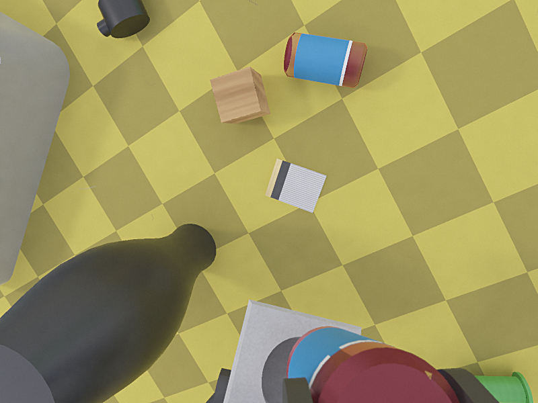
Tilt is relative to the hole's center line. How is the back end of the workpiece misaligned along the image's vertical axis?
Tilted down
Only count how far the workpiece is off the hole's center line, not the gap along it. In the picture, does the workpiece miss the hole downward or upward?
It misses upward in the picture.
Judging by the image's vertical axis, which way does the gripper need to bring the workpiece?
Down
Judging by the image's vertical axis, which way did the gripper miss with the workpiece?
Up
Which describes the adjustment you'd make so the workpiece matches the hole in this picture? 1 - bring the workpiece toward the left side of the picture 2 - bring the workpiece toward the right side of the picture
1
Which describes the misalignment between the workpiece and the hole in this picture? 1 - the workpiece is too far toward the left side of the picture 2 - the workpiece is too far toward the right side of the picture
2
